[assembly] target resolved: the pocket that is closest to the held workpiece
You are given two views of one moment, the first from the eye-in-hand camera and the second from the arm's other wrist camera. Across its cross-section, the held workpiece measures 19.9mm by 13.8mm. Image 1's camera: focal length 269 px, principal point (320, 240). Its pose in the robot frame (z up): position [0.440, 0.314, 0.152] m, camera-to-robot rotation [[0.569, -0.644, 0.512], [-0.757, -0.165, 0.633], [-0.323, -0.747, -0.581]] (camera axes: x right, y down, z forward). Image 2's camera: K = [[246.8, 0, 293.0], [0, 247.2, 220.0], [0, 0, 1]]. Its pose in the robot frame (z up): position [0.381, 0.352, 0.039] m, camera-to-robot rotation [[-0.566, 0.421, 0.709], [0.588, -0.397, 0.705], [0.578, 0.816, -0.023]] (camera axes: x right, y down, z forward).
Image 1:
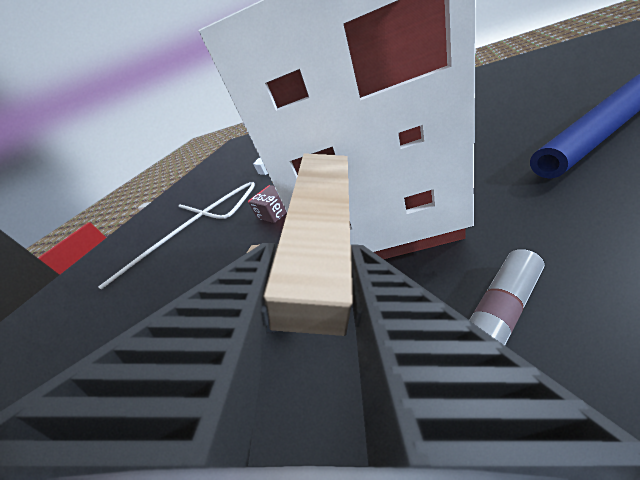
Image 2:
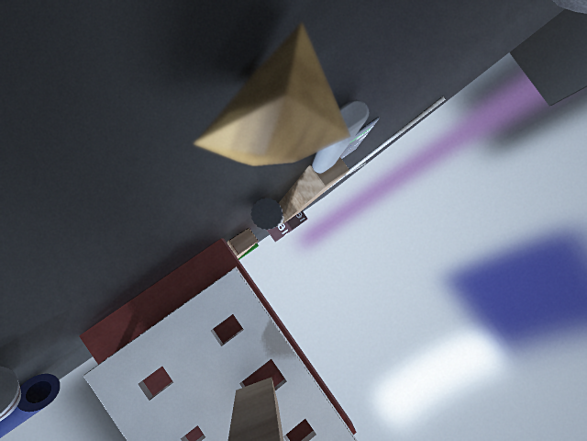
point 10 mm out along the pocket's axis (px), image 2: (262, 393)
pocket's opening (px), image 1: (316, 168)
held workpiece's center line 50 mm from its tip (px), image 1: (317, 235)

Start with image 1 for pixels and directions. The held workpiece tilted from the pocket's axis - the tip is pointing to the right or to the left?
right

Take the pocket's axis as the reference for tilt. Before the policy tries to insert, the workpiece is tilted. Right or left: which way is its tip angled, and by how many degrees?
Right, 5 degrees
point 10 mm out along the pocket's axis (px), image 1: (316, 177)
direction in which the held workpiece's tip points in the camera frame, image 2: [-0.15, 0.16, 0.98]
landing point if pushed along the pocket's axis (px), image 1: (324, 163)
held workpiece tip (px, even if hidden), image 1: (325, 168)

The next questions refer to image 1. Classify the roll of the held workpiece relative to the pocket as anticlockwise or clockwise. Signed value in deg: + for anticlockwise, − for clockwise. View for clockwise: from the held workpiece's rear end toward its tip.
-21

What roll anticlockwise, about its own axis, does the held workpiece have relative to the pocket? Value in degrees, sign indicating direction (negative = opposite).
-21
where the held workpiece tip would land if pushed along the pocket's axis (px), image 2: (257, 389)

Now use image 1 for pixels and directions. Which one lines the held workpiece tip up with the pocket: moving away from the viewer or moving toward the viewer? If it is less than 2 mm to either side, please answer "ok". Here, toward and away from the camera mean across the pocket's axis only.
away

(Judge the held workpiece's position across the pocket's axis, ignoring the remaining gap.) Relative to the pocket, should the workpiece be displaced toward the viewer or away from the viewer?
Away from the viewer
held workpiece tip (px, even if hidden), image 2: (257, 396)

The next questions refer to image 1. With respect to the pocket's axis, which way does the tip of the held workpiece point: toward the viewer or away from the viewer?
toward
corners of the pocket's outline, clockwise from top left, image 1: (289, 161), (332, 146), (342, 176), (301, 189)
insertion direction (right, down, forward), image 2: [-0.09, 0.09, 0.99]
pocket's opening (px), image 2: (263, 382)
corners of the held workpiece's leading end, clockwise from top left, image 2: (237, 390), (270, 378), (276, 401), (242, 414)
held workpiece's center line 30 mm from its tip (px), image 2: (257, 433)

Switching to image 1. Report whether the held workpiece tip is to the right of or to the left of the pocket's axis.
right
